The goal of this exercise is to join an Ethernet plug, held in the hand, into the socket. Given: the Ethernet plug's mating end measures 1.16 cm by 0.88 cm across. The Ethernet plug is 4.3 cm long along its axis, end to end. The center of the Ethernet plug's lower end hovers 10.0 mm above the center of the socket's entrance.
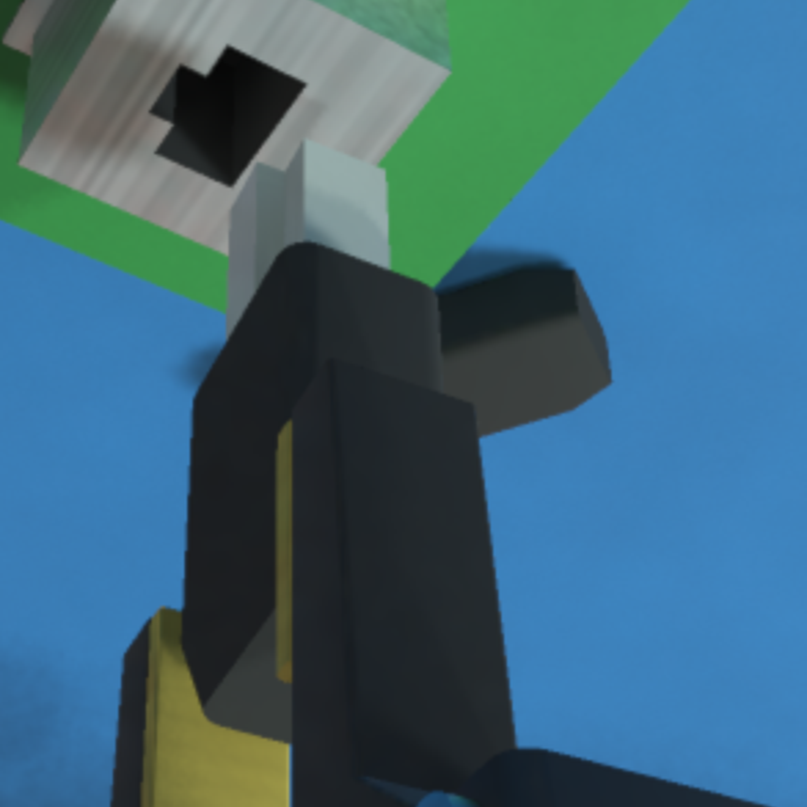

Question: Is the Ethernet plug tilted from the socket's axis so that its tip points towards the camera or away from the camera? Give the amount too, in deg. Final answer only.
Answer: 3° away
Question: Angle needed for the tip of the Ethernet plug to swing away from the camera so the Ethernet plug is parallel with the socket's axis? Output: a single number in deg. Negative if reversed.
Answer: -3
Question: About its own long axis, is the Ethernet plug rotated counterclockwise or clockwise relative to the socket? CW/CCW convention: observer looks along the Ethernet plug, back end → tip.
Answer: Counterclockwise
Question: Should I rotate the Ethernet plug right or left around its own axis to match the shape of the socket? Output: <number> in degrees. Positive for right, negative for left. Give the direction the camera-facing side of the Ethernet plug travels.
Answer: +6
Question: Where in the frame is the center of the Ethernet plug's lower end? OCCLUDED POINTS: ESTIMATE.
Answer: (310, 209)
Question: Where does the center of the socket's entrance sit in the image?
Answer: (229, 119)
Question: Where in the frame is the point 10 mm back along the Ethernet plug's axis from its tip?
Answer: (311, 300)
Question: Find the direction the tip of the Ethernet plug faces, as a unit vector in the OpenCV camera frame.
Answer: [-0.01, -0.80, 0.60]
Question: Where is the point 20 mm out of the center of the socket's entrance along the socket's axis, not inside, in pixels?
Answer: (224, 304)
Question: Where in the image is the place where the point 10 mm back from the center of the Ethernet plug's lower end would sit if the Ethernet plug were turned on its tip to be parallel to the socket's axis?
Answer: (311, 306)
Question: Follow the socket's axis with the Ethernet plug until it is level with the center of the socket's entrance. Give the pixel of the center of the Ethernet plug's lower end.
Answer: (310, 120)
